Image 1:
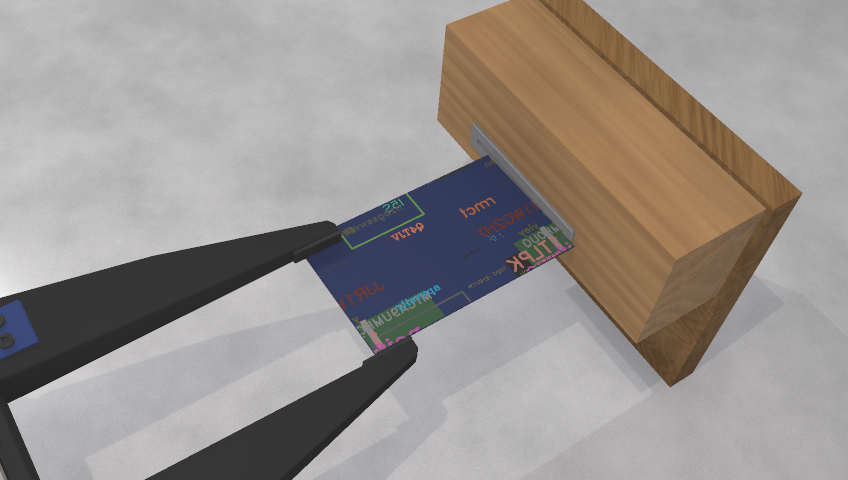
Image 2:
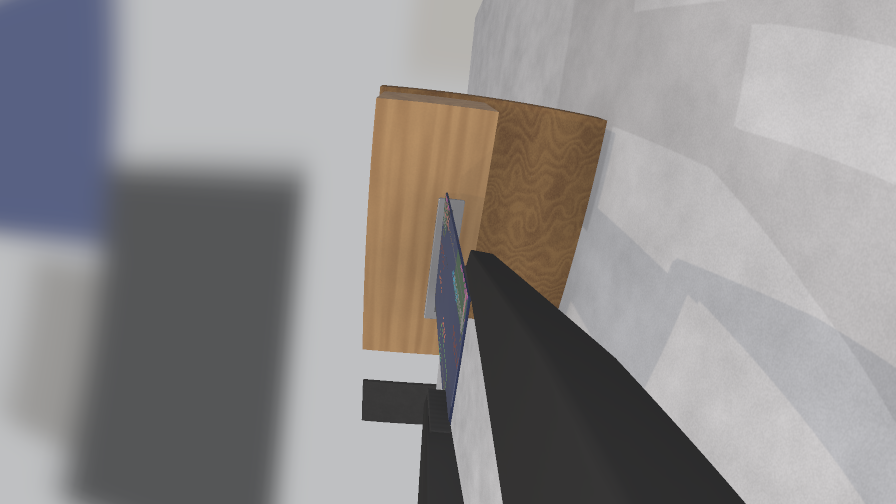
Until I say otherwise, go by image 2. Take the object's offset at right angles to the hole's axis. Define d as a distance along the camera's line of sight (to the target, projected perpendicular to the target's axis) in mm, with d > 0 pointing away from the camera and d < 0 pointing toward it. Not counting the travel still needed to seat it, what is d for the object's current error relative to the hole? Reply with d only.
-9
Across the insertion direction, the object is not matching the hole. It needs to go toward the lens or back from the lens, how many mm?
Back from the lens, 9 mm.
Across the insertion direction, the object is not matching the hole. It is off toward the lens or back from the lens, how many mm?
Toward the lens, 9 mm.
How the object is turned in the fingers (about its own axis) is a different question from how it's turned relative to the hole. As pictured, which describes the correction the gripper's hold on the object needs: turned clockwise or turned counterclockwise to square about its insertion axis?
It needs to be turned clockwise.
